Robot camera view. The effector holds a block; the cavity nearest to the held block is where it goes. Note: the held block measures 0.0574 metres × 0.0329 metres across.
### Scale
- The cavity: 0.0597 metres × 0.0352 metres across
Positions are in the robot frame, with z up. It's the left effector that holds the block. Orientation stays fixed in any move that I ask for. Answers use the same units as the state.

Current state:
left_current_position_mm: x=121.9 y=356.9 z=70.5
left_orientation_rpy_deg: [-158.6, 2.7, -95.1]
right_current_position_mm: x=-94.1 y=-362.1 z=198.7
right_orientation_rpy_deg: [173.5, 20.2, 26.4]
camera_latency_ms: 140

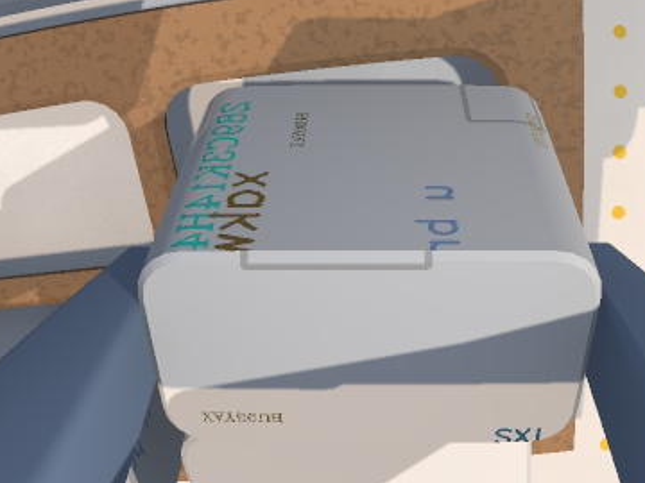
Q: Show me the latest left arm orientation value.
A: [-158.6, 2.7, -95.1]
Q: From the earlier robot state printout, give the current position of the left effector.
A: x=121.9 y=356.9 z=70.5
